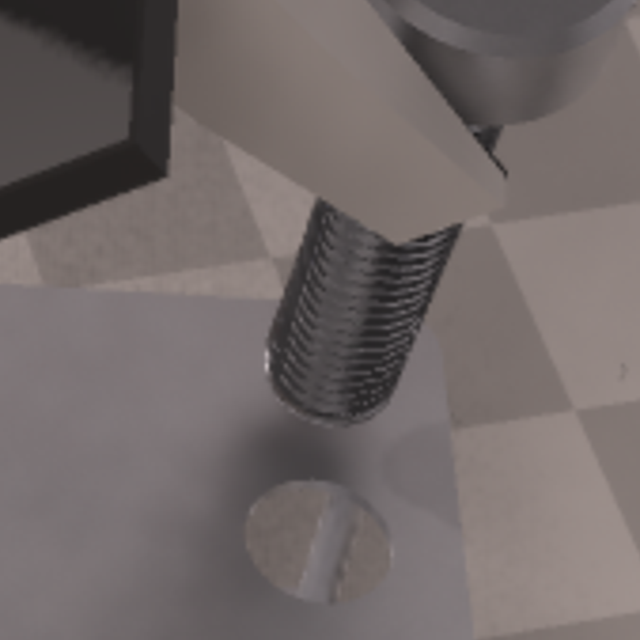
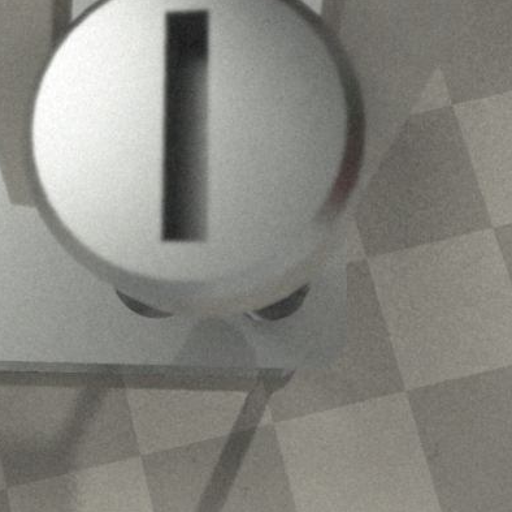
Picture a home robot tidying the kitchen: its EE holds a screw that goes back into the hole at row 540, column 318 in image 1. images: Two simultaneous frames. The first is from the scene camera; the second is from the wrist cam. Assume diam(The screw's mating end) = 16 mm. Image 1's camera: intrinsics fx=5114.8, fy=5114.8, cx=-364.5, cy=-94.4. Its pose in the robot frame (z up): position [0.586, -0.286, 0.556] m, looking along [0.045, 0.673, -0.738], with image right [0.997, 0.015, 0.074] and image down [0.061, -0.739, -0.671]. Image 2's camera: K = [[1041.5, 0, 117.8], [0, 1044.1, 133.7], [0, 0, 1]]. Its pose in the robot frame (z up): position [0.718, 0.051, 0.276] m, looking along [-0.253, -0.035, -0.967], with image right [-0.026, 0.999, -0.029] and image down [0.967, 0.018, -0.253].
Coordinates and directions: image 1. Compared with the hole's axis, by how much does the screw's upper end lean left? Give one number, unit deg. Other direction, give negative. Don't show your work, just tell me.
-2
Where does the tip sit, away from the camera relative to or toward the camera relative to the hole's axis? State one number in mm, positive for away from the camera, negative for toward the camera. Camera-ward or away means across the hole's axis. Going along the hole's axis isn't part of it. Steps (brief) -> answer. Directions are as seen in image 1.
Tip at (329, 367), hole at (318, 540)
Gap along the axis ≈ 7.3 mm
Pushed straight in, it lands at (318, 405)
Its miss has a component of 129.0 px away from the camera
Scale that way ≈ 6.92 px/mm
Offset = 129.0 / 6.92 = 18.6 mm
=> 18.6
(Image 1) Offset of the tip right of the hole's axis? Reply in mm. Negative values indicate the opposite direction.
-4.4
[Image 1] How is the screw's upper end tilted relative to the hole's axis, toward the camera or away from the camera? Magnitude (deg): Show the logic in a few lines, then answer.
If it were straight, the screw would be seen about 39° from end-on
It's seen about 29° from end-on
Its upper end leans 39 - 29 = 10° toward the camera, so its tip points away from the camera
=> Toward, 10°
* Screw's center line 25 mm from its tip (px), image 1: (368, 265)
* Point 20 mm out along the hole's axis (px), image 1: (350, 436)
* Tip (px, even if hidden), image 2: (266, 276)
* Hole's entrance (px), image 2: (157, 271)
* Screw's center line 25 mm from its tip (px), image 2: (254, 254)
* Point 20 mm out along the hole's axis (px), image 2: (158, 256)
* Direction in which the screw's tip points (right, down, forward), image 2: [0.21, 0.26, 0.94]
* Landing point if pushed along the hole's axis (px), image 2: (262, 281)
